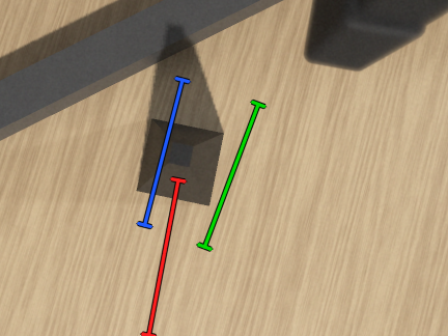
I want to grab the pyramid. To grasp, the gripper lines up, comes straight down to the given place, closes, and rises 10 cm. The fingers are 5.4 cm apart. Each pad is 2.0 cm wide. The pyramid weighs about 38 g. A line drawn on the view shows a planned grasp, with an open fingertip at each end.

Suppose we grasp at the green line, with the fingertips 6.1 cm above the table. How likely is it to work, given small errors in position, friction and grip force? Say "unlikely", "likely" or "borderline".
unlikely
